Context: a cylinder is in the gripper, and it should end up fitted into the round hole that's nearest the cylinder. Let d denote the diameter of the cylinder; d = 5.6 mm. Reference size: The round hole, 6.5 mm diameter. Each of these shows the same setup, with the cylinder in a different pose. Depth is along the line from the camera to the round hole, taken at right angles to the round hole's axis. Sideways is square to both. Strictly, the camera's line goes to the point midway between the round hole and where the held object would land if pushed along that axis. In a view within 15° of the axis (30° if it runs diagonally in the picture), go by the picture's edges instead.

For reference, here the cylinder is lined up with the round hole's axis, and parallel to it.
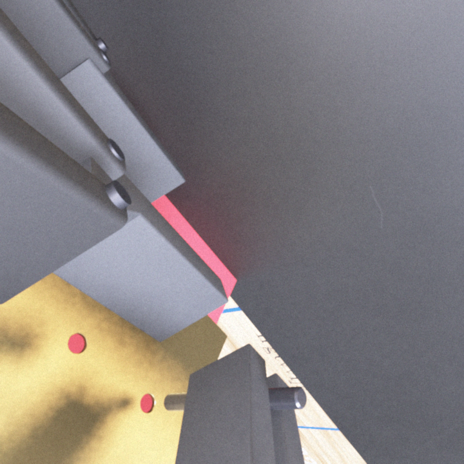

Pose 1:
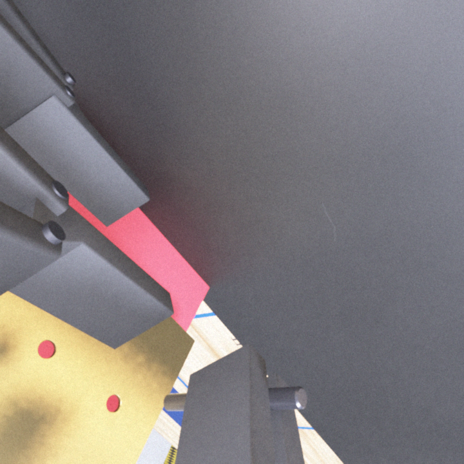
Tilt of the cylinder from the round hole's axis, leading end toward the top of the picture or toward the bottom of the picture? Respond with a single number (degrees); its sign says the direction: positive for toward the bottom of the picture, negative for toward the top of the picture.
0

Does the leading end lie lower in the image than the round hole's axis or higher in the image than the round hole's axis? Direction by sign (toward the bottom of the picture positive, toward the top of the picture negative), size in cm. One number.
0.04

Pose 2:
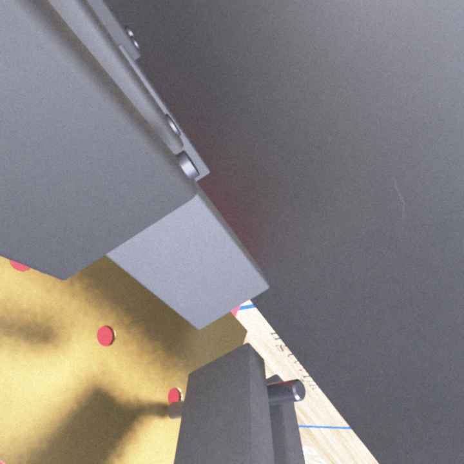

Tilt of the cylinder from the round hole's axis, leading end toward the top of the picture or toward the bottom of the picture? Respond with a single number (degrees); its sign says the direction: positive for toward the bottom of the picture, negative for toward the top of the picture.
4

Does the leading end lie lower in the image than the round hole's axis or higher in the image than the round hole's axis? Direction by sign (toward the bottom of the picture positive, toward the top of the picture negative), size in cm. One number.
0.44

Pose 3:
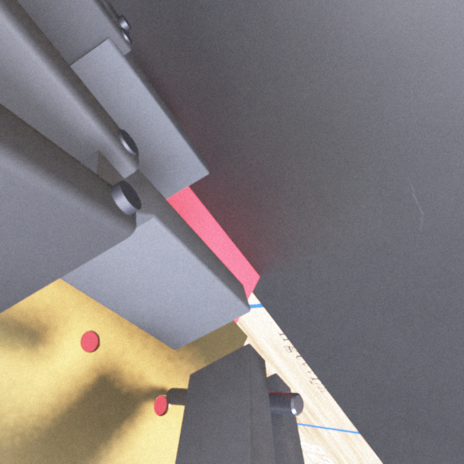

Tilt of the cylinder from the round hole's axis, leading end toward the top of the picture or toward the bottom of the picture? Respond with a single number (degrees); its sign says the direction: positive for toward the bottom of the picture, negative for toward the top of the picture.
0

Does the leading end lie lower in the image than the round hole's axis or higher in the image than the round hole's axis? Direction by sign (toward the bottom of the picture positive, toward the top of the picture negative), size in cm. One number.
-0.32
